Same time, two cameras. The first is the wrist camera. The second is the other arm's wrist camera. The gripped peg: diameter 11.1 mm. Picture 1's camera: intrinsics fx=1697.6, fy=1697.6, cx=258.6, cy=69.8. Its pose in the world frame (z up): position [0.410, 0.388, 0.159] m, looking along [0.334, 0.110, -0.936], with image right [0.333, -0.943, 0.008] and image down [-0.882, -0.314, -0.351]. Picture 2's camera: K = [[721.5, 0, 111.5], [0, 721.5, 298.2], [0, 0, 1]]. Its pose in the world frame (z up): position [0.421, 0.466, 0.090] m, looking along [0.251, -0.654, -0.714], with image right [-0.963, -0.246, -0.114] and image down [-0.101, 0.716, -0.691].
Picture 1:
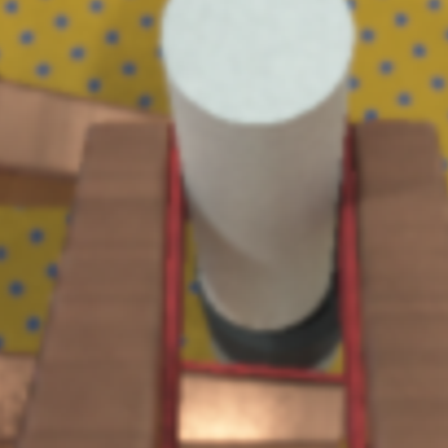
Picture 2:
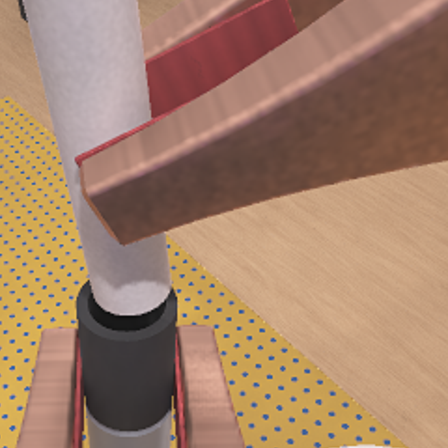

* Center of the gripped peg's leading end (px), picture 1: (264, 265)
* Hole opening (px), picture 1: (279, 266)
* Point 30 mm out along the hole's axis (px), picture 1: (283, 197)
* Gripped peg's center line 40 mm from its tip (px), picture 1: (259, 90)
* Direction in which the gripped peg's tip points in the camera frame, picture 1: [0.01, 0.38, 0.92]
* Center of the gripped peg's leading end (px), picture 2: (131, 285)
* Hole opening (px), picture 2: (126, 302)
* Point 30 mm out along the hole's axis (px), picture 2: (122, 124)
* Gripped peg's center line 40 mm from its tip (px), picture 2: (82, 11)
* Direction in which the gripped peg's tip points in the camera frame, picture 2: [0.14, 0.67, 0.73]
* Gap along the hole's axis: 4.6 mm
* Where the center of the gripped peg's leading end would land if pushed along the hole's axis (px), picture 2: (132, 308)
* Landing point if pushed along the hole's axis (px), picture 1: (264, 273)

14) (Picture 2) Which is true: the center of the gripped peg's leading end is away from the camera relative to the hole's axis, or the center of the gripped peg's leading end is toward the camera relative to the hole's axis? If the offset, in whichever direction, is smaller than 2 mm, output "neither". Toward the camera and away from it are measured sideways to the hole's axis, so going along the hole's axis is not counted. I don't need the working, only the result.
neither

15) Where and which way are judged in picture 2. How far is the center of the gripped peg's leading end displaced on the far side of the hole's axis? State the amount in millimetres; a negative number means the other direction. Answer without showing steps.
-1.2

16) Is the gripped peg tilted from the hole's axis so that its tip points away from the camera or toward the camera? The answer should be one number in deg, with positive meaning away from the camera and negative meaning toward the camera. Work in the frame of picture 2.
1
